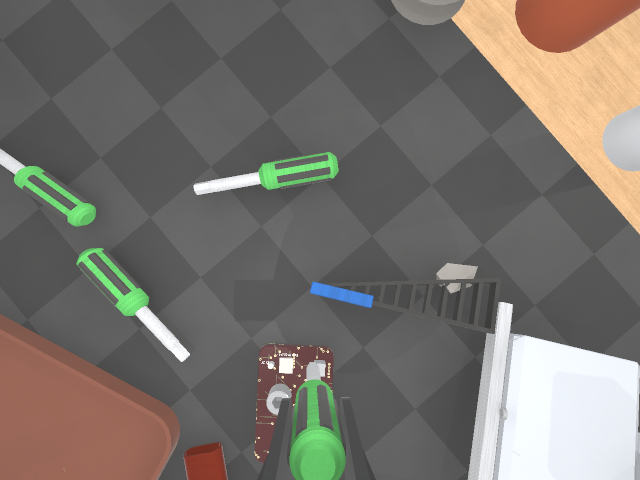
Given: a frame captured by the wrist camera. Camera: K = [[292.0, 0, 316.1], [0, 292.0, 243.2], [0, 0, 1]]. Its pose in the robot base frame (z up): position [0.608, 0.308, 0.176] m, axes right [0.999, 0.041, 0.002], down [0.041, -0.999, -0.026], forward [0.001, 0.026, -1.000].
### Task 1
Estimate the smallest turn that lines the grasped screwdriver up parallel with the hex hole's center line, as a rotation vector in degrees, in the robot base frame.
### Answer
[5, -1, 0]

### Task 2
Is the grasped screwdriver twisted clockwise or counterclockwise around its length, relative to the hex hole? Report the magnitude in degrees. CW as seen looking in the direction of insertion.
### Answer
3 deg counterclockwise

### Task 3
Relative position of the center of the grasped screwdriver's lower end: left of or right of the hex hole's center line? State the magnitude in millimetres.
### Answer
16 mm right

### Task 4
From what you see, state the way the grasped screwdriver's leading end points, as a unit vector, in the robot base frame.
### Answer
[-0.02, -0.09, -1.00]

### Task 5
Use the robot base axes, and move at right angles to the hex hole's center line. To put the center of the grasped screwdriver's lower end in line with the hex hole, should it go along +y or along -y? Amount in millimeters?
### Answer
21 mm -y

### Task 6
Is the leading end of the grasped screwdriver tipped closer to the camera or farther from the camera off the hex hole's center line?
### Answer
Farther

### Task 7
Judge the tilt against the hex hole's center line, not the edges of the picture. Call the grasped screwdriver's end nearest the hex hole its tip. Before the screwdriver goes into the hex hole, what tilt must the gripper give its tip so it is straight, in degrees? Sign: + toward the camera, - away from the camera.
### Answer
+5°

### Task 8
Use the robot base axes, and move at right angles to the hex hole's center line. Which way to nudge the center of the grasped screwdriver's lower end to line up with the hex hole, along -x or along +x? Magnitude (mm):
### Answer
18 mm -x

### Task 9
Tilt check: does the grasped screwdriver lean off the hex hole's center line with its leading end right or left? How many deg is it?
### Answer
1 deg left

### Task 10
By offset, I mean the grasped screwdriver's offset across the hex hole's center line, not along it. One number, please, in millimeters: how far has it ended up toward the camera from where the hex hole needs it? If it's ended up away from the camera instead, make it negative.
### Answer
+23 mm

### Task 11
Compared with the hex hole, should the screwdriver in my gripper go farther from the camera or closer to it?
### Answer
It should go farther from the camera.

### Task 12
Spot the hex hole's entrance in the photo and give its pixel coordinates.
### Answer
(278, 403)

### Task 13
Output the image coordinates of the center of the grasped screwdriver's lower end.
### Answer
(312, 367)

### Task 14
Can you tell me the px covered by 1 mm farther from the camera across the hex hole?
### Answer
1.9

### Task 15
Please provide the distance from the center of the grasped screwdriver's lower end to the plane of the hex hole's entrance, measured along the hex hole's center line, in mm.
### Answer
3

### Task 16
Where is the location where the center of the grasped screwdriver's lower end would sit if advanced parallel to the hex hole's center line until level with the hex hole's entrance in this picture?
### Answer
(313, 365)
